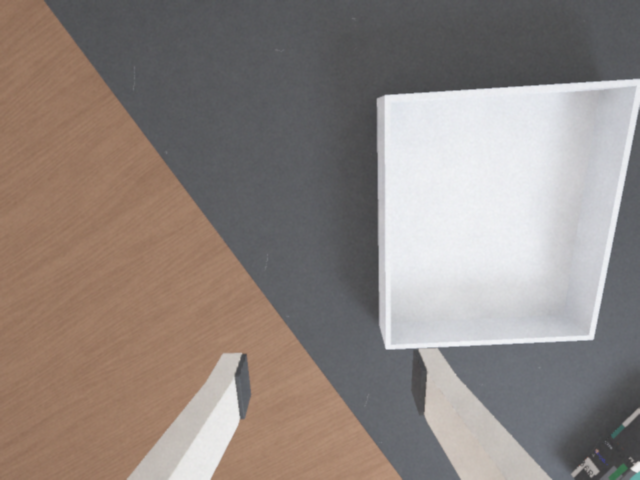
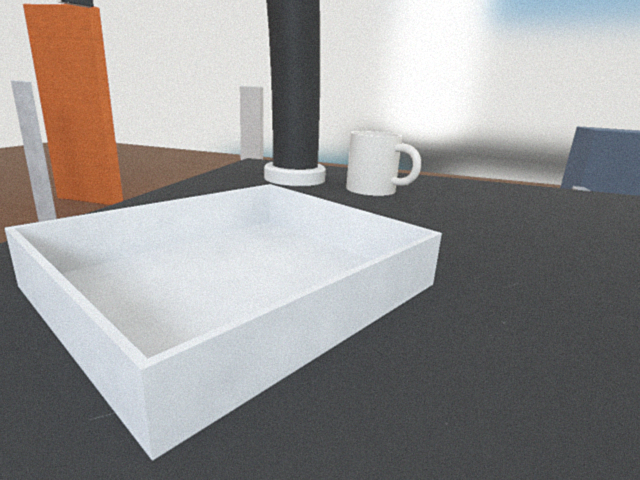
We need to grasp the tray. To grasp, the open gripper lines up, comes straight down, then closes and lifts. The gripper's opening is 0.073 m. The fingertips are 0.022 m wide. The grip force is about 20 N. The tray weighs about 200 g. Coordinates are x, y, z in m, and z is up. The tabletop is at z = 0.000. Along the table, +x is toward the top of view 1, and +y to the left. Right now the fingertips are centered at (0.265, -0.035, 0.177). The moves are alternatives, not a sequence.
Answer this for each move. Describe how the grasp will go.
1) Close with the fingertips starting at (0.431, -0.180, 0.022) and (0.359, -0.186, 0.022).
It's held firmly, and lifts cleanly.
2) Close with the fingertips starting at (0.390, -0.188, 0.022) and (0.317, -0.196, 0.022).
A finger hits the tray on the way in.
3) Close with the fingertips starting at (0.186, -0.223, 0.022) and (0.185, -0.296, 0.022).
A finger hits the tray on the way in.
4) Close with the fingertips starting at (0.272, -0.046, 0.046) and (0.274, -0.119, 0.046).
The fingers miss it, and close on air.
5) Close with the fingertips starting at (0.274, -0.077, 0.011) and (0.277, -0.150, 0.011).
It's held firmly, and lifts cleanly.
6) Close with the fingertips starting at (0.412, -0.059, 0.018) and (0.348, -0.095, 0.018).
It's held firmly, and lifts cleanly.
